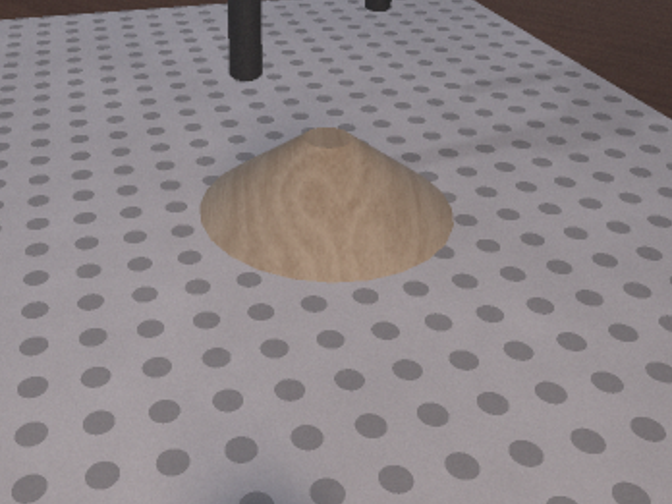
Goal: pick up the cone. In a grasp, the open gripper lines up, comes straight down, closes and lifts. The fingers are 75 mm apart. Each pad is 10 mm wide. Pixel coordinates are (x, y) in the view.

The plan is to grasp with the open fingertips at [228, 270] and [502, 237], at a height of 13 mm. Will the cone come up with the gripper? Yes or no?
No
